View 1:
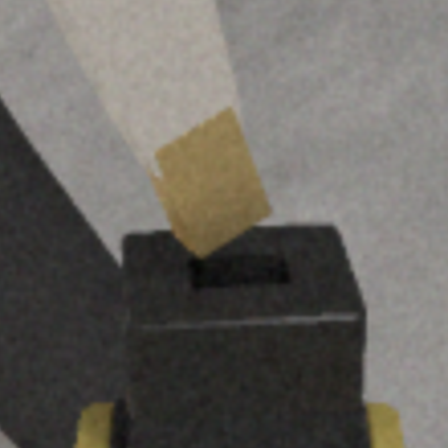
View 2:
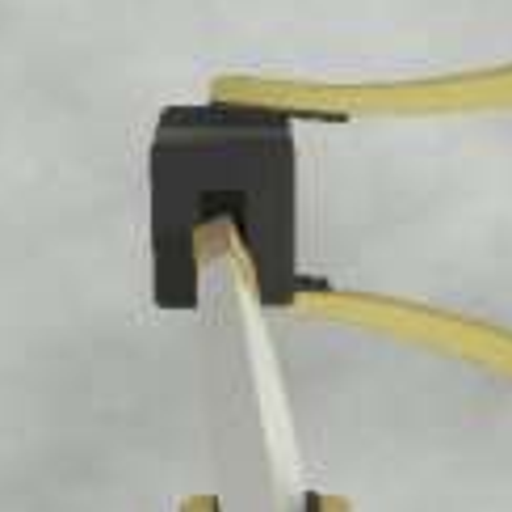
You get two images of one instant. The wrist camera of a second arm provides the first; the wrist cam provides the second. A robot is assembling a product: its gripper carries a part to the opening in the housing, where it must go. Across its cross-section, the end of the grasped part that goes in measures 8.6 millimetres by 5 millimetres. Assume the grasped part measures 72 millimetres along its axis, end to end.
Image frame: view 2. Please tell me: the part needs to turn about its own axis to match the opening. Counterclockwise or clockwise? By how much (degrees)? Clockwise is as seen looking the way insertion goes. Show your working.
Across its tip, its midline runs from [205, 252] to [238, 238]
Matched to the opening, that would run from [204, 246] to [240, 244]
So it's rolled about 23° counterclockwise
Answer: Clockwise, 23°

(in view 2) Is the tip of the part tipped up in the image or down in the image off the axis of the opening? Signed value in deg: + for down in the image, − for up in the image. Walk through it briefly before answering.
Tip at [222, 245]
30 mm back along its center line: [245, 390]
If it were straight, that would be at [218, 313]
The difference has a component of 81.3 px down in the image
At about 8.41 px/mm, that's 81.3 / 8.41 = 9.7 mm
Its back end leans asin(9.7 / 30) = 19° that way, so its tip points up in the image
Answer: -19

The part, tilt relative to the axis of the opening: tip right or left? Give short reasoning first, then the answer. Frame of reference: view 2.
Tip at [222, 245]
30 mm back along its center line: [245, 390]
If it were straight, that would be at [218, 313]
The difference has a component of 26.7 px right
At about 8.81 px/mm, that's 26.7 / 8.81 = 3.0 mm
Its back end leans asin(3.0 / 30) = 6° that way, so its tip points left
Answer: Left

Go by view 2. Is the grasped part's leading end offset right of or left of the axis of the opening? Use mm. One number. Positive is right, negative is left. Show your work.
Tip at [222, 245], opening at [223, 226]
Gap along the axis ≈ 4.8 mm
Pushed straight in, it lands at [222, 236]
Its miss has a component of 0.8 px left
Scale that way ≈ 7.46 px/mm
Offset = 0.8 / 7.46 = 0.1 mm
Answer: -0.1

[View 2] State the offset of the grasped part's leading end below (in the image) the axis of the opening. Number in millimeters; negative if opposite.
+1.3

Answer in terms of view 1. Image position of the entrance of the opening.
[238, 270]

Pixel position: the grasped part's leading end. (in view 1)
[224, 227]

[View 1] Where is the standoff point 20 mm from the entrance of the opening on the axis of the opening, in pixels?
[238, 80]

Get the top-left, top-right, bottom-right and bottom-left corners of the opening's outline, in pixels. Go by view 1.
[187, 258], [283, 253], [291, 283], [191, 289]

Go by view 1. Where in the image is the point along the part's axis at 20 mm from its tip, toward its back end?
[154, 53]

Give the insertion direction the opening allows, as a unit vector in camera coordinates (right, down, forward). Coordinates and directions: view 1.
[0.00, 0.88, 0.47]

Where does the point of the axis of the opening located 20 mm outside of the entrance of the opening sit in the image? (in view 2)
[221, 266]

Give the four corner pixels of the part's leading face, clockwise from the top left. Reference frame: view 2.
[192, 228], [226, 214], [250, 261], [217, 275]

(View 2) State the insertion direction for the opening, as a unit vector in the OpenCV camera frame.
[-0.03, -0.28, 0.96]

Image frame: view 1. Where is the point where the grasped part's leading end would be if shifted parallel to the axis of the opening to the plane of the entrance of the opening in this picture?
[225, 270]

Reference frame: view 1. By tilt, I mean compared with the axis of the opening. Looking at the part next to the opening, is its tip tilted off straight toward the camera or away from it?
Its tip is tilted off away from the camera.

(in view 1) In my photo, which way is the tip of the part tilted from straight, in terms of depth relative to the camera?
Away from the camera
